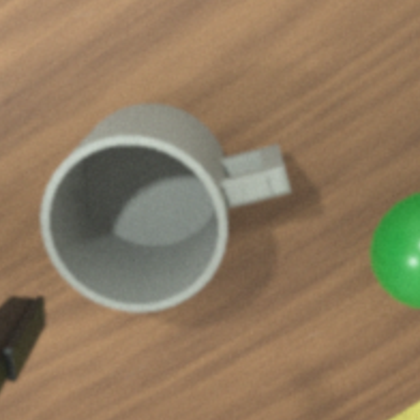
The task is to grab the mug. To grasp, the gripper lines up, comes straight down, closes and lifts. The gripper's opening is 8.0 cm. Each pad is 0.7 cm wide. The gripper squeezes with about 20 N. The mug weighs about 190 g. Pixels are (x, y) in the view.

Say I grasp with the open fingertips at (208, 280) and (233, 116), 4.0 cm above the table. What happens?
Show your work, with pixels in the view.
Way in: clear.
The fingers overlap it by 3.5 cm from their tips.
Width at the pads: 4.3 cm
Once gripped, the pads press on it head-on.
Weight: about 190 g
Center of mass: (157, 193), 3.0 cm horizontally from the middle of where it's gripped
The pads can hold that.
Answer: It's held firmly, and lifts cleanly.
